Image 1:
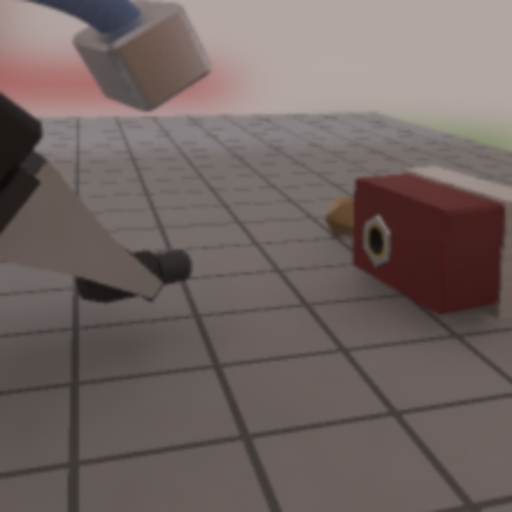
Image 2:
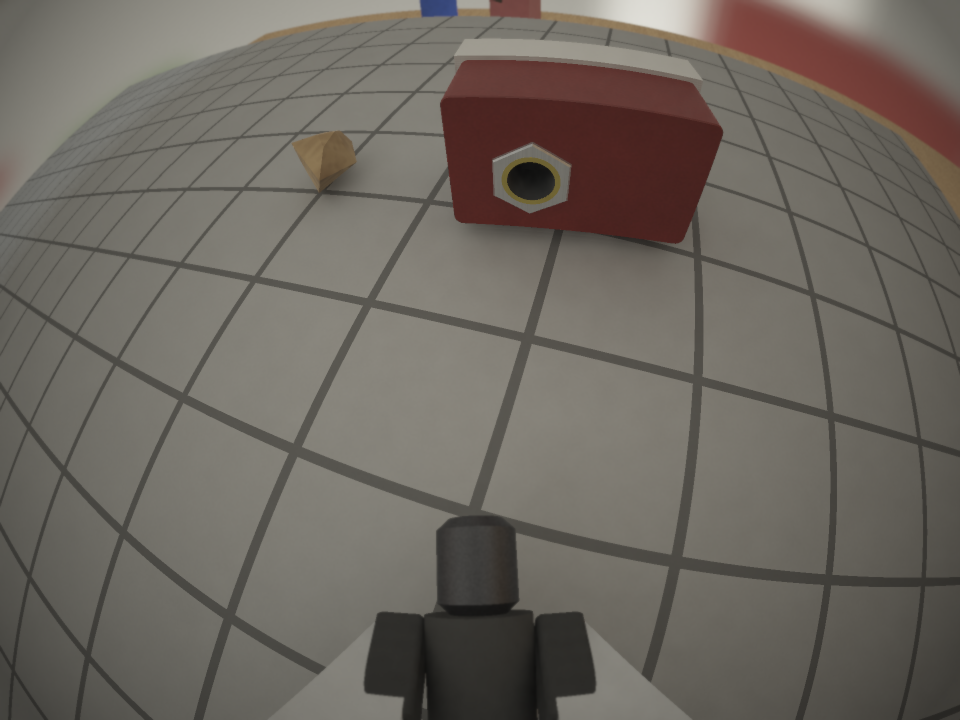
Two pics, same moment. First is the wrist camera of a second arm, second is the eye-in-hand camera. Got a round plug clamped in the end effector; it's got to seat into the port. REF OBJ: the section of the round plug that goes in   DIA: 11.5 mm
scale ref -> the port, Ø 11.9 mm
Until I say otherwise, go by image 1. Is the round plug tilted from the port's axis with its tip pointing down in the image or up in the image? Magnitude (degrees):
Up, 3°
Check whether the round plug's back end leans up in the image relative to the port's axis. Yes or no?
No
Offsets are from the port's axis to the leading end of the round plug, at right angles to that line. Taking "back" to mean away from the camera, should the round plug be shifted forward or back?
forward
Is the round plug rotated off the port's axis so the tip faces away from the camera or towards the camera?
Away
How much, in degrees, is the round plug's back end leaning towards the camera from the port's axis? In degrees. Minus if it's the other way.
9
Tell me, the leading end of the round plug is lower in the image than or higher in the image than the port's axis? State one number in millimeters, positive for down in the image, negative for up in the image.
-1
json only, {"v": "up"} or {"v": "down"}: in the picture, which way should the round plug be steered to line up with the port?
{"v": "down"}
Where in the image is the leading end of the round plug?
[187, 264]
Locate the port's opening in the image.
[375, 241]
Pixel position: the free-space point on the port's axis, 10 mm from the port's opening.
[354, 243]
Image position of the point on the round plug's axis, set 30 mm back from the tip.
[105, 280]
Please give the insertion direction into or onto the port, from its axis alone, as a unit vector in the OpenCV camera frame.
[0.88, -0.09, 0.46]
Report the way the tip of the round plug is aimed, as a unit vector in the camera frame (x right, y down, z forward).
[0.79, -0.13, 0.60]
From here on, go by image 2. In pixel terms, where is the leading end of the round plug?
[475, 519]
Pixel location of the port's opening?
[531, 181]
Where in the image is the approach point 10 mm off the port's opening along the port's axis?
[528, 206]
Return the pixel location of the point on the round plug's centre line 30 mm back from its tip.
[482, 717]
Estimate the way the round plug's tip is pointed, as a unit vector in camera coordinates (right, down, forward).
[-0.03, -0.87, 0.50]
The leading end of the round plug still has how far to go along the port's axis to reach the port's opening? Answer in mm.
78 mm
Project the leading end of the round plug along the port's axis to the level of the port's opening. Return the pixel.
[521, 181]
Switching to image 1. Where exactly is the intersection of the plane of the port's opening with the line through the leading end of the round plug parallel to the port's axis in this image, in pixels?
[372, 239]
